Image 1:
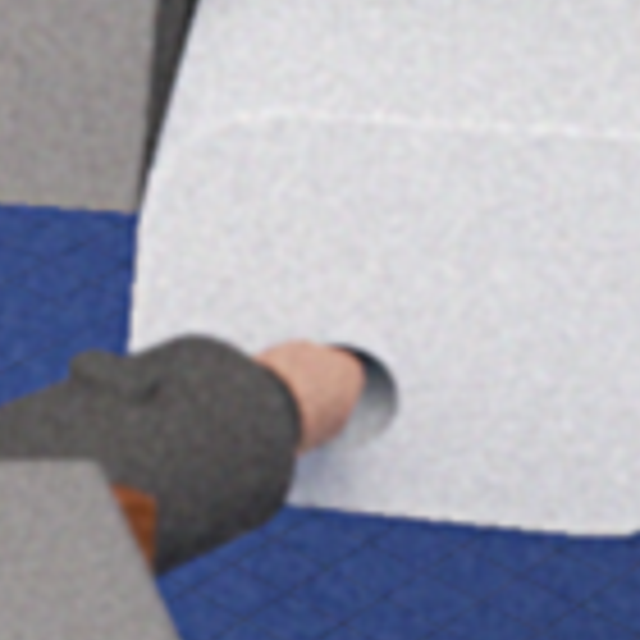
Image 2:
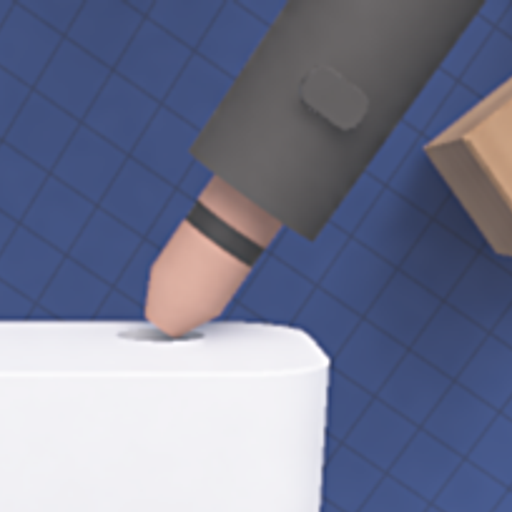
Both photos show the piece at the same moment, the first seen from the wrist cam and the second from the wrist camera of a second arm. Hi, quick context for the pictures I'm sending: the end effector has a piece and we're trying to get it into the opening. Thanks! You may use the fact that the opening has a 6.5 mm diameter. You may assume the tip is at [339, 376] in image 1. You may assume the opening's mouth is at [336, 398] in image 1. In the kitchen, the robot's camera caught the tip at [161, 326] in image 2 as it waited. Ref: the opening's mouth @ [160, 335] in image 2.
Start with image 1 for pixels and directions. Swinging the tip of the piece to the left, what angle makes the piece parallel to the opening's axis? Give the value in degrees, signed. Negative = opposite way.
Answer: +34

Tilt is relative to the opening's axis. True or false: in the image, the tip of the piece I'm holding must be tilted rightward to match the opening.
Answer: False

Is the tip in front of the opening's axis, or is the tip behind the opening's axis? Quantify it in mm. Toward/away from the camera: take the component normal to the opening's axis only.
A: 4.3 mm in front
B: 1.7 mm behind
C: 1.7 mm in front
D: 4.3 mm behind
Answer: C

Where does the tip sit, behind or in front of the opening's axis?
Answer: in front

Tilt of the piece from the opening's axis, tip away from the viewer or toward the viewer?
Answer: away

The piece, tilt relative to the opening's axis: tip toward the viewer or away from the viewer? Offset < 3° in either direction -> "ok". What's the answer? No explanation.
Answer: away

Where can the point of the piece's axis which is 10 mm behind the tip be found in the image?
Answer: [220, 429]

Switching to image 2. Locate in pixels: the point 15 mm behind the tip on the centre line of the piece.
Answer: [287, 144]

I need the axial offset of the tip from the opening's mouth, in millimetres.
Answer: 0.9

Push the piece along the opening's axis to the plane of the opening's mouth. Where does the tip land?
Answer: [160, 338]

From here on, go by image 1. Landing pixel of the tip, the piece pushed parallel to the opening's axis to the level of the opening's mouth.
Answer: [340, 369]
